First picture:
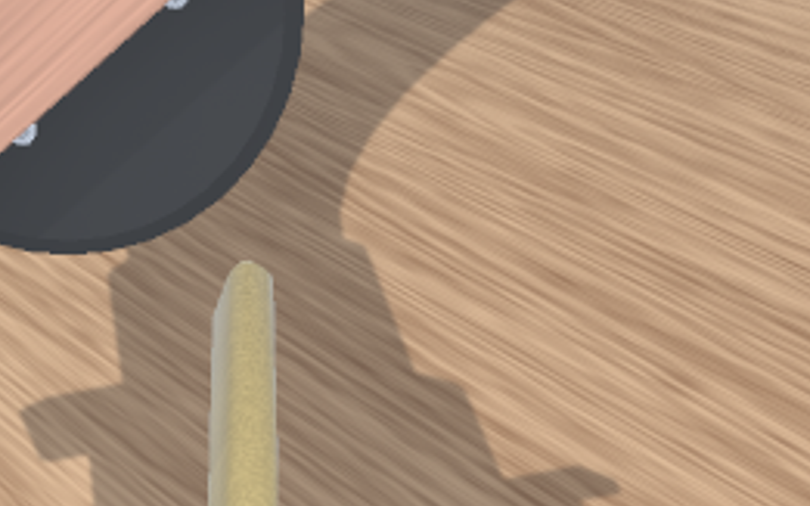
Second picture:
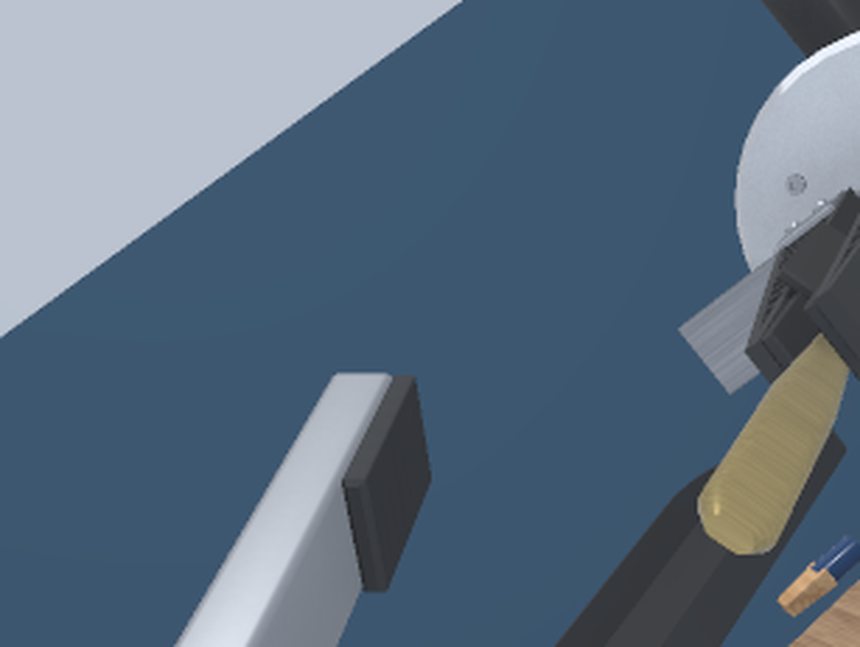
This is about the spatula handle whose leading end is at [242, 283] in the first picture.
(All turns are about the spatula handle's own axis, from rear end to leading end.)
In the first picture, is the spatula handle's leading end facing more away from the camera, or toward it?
away
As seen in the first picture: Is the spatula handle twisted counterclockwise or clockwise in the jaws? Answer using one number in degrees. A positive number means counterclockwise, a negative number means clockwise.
-18
